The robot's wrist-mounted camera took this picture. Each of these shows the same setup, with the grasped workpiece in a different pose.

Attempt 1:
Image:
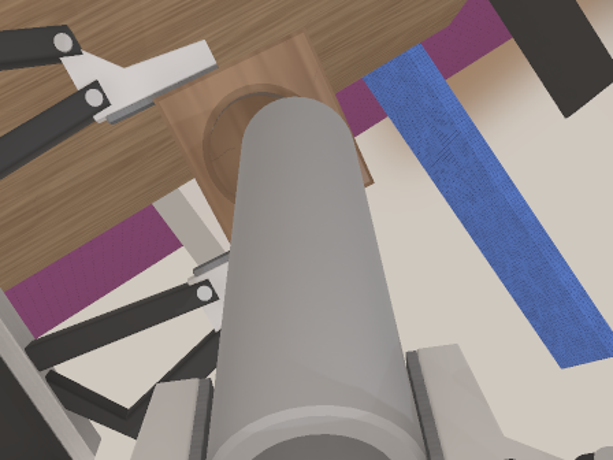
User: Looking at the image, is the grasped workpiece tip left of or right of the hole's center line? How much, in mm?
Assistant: Right, 8 mm
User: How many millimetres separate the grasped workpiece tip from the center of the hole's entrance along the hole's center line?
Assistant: Hard to tell from nearly end-on: about 0 to 24 mm. A look from the side would help.

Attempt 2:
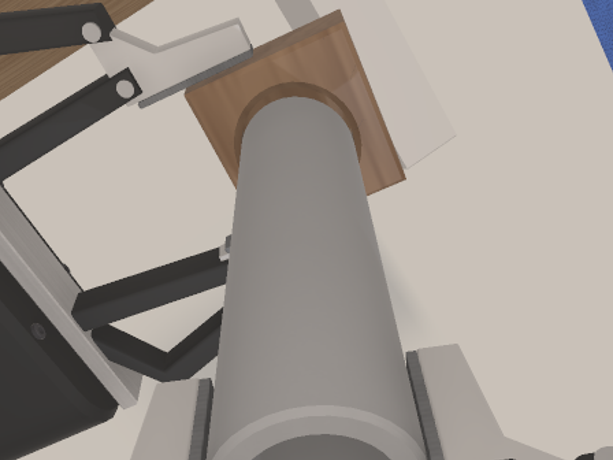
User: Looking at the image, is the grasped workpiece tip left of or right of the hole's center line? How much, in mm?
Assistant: 0 mm
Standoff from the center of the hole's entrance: 6 mm

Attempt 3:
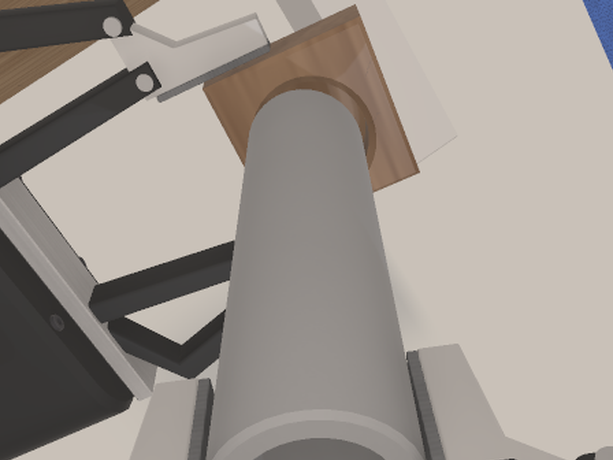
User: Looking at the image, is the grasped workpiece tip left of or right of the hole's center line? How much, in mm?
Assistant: Left, 3 mm
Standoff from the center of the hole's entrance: 10 mm

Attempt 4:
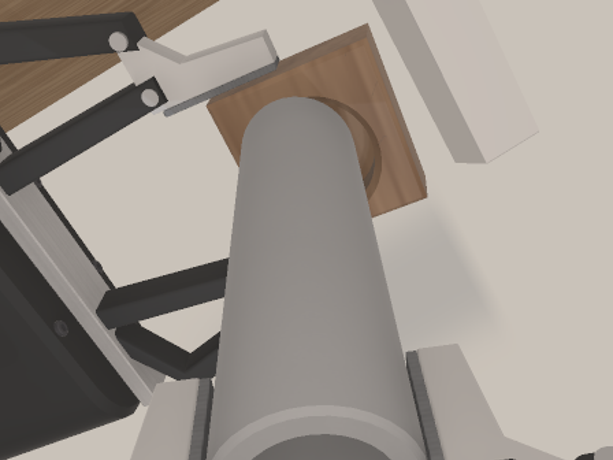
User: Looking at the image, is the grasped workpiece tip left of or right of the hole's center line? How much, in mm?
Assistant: Left, 6 mm
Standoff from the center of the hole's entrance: 2 mm

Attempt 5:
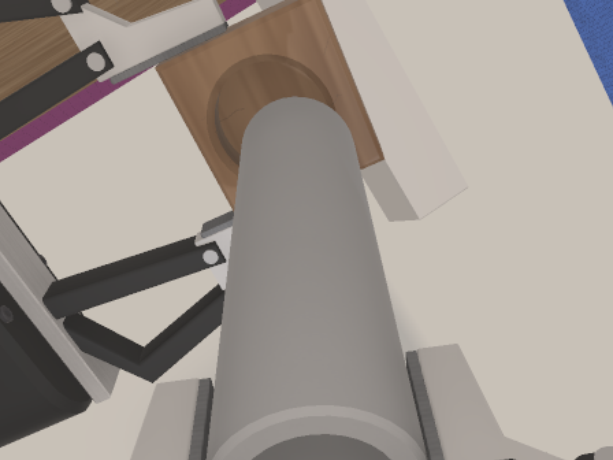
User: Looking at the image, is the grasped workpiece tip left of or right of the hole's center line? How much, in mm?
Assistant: Right, 7 mm
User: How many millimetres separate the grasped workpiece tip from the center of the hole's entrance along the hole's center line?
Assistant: Hard to tell from nearly end-on: about 0 to 18 mm. A look from the side would help.
